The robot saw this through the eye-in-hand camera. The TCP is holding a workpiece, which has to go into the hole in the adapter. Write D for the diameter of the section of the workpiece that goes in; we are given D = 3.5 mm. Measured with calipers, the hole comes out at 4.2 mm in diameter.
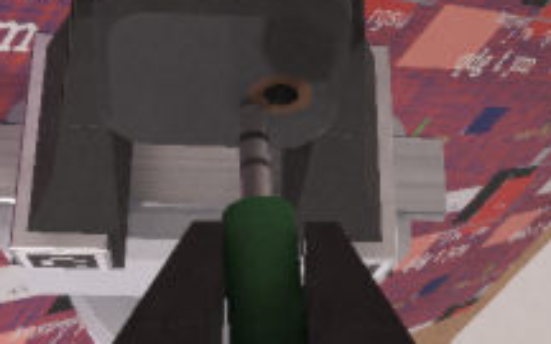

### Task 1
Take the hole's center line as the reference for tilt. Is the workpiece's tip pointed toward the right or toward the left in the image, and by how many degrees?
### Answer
Toward the left, 3.4°
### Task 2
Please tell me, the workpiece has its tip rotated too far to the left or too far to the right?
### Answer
Too far to the left.
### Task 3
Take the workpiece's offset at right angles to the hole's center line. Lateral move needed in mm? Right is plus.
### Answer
3.5 mm
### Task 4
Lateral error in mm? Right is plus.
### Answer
-3.5 mm
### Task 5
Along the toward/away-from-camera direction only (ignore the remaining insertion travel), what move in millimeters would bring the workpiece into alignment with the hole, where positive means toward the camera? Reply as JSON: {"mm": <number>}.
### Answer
{"mm": 2.5}
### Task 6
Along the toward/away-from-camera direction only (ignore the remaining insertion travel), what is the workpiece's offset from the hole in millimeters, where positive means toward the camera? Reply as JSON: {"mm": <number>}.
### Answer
{"mm": -2.5}
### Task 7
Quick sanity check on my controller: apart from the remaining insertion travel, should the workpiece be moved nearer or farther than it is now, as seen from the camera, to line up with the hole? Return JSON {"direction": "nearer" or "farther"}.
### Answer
{"direction": "nearer"}
